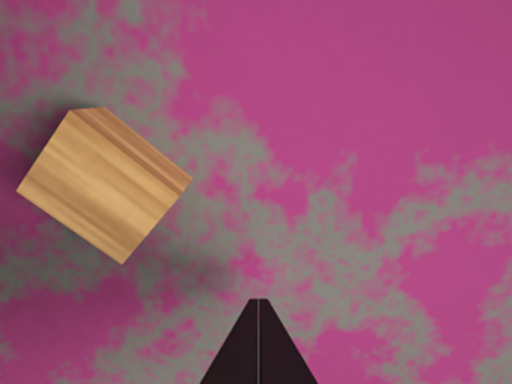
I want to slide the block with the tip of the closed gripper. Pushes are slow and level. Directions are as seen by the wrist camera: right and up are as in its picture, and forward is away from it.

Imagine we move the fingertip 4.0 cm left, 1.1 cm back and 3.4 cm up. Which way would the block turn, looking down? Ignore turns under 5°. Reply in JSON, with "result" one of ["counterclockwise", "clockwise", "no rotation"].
{"result": "no rotation"}

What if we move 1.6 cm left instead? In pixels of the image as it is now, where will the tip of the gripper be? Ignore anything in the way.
(214, 302)

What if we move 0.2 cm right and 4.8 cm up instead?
(263, 170)

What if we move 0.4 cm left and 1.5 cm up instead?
(247, 262)
